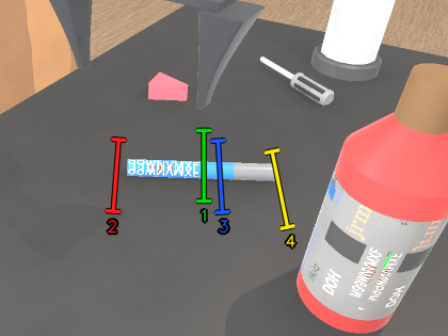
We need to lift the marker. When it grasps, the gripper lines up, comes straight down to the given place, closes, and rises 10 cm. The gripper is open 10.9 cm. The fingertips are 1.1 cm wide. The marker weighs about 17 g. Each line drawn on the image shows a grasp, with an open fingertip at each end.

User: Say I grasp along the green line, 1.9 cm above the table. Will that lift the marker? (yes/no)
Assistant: no
